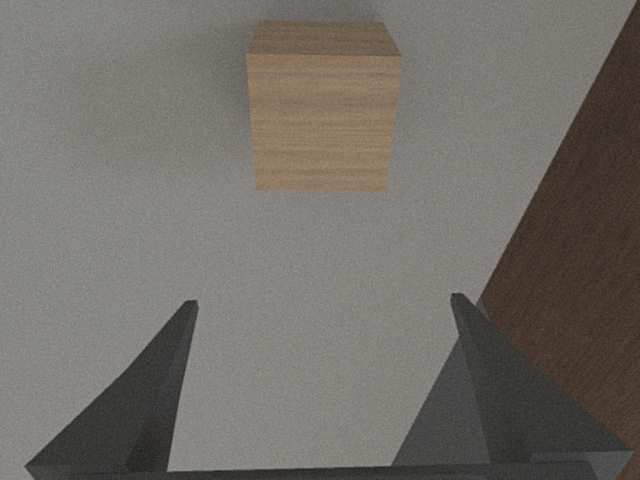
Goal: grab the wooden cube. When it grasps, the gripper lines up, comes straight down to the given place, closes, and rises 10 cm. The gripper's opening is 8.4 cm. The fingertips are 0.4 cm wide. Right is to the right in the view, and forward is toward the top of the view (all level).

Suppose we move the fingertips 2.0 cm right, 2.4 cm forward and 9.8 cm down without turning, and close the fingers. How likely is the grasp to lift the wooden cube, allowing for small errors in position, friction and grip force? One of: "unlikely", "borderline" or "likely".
unlikely

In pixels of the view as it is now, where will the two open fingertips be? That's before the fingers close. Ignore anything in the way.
(274, 120) and (452, 115)

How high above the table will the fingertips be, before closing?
4.8 cm

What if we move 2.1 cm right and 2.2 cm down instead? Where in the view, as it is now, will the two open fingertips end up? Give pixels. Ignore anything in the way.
(266, 261) and (493, 254)

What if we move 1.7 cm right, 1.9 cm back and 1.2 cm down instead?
(257, 318) and (480, 312)

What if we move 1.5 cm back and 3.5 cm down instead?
(219, 270) and (422, 264)

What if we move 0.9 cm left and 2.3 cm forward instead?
(155, 249) and (432, 242)

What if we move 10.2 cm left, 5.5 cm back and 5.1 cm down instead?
(25, 313) and (197, 308)

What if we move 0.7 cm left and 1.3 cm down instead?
(186, 278) and (423, 272)

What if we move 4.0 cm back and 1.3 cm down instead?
(219, 352) and (426, 347)
